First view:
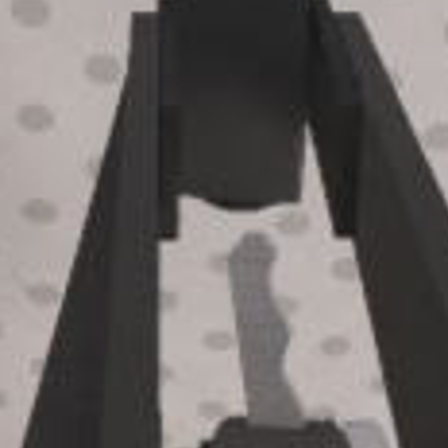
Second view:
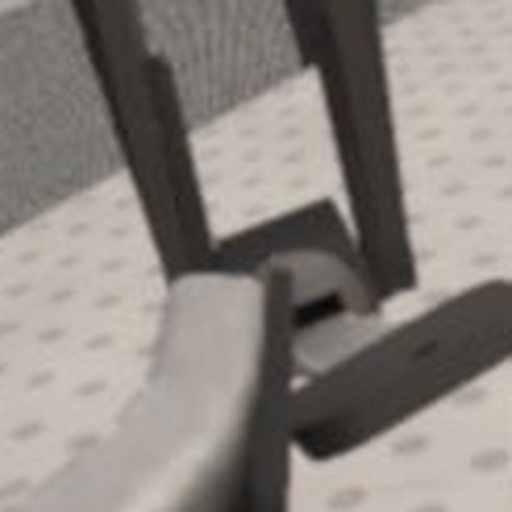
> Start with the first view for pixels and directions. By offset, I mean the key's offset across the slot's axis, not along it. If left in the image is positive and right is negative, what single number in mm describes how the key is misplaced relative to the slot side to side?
-1.8 mm
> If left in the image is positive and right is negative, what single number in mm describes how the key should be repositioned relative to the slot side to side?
+1.8 mm
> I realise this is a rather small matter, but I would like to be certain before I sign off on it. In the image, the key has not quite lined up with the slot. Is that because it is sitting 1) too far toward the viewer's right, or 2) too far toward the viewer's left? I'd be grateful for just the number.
1
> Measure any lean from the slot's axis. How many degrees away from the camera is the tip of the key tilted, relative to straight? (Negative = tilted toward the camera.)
8°
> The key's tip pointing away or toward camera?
away
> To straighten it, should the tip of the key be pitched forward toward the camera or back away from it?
The tip should be pitched forward toward the camera.
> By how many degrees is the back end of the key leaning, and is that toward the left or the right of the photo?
7°, toward the right.
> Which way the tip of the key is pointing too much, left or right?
It points too much to the left.
